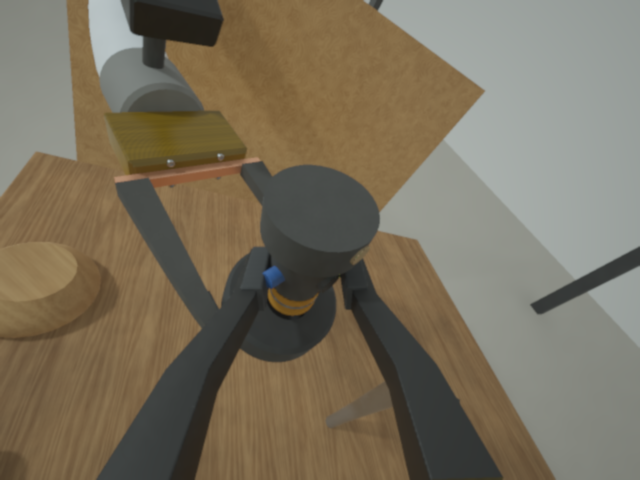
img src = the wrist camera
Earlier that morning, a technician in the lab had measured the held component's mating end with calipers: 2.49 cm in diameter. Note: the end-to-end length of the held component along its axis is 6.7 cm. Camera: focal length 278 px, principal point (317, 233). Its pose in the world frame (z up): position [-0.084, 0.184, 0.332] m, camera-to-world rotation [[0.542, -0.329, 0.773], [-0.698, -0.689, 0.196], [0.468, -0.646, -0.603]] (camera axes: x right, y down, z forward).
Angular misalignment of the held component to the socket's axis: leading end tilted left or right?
right
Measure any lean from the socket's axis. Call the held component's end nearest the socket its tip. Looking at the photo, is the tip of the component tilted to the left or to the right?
To the right.
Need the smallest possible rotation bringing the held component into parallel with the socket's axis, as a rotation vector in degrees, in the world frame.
[7, 5, 1]
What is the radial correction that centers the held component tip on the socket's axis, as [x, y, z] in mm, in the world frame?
[0.0, 0.1, 0.0]
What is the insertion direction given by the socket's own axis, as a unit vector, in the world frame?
[0.17, 0.00, -0.99]
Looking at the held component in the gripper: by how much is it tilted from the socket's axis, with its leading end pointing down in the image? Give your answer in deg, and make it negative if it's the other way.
0.9
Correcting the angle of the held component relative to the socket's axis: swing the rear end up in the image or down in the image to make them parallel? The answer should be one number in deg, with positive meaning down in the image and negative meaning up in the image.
0.9
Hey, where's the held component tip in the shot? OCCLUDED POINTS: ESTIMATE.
(291, 293)
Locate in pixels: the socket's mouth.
(288, 296)
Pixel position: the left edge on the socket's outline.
(265, 292)
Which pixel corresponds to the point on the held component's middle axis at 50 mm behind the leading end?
(312, 234)
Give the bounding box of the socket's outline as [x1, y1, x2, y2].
[265, 275, 310, 319]
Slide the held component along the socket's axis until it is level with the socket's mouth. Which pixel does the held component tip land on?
(288, 296)
